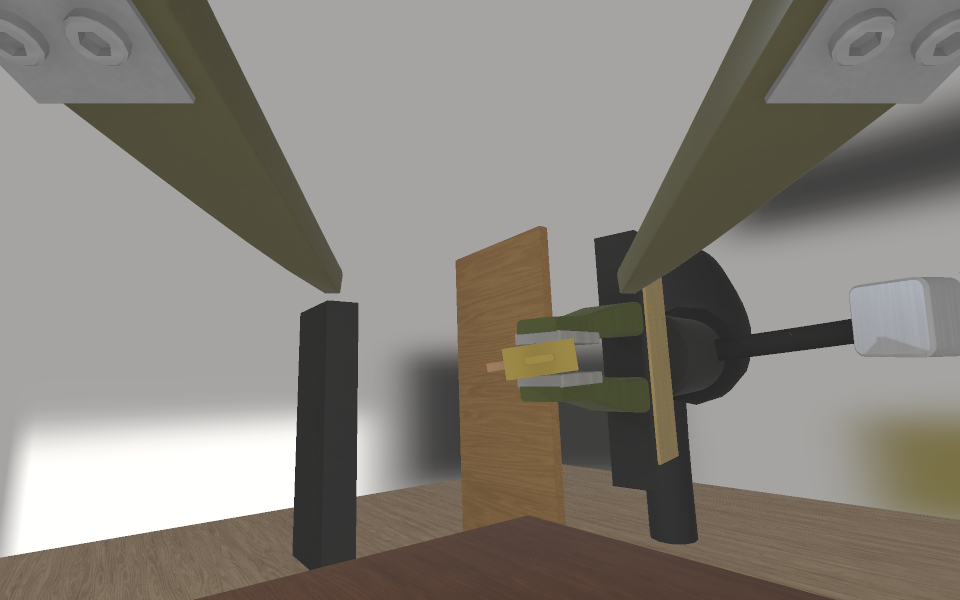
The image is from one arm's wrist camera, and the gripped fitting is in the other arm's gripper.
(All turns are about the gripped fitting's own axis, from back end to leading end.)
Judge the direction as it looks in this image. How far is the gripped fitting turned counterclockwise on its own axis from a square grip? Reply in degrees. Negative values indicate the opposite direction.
+6.1
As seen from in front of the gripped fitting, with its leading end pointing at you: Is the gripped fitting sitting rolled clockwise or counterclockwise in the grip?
Counterclockwise
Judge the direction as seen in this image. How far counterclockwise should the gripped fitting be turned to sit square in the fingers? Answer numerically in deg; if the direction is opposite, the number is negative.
-6.1
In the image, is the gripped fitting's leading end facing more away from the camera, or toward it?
Toward
